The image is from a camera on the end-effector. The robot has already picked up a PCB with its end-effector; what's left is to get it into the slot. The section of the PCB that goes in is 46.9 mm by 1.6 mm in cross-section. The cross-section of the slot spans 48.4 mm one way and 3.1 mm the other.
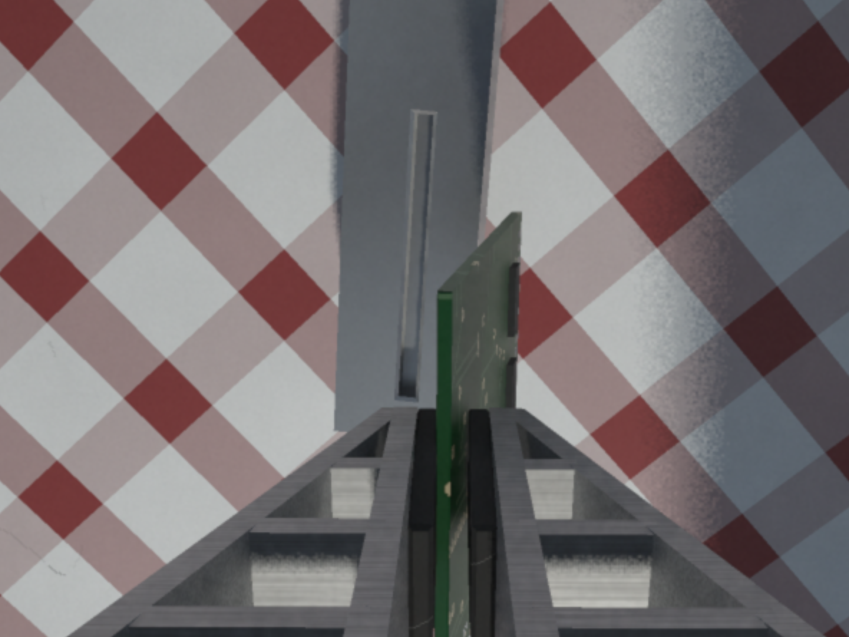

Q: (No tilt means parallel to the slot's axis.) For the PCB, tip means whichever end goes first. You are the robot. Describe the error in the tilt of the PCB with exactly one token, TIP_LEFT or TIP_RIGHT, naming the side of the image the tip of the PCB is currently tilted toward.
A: TIP_RIGHT
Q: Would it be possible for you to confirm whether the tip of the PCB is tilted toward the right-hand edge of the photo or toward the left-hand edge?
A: It is tilted toward the right-hand edge.
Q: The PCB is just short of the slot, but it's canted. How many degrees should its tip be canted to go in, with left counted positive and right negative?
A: +5°
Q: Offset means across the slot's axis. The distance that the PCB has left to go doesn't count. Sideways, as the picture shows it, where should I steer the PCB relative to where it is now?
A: Further left
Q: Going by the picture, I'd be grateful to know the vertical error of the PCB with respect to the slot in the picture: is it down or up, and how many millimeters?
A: Down, 12 mm
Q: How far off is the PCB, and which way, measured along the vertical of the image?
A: 12 mm toward the bottom
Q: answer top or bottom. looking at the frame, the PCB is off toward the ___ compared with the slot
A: bottom
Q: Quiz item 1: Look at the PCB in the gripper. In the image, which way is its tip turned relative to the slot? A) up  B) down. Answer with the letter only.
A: B
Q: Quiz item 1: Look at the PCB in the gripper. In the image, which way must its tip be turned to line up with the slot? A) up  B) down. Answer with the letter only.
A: A
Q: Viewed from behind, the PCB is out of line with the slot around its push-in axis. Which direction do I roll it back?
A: Clockwise
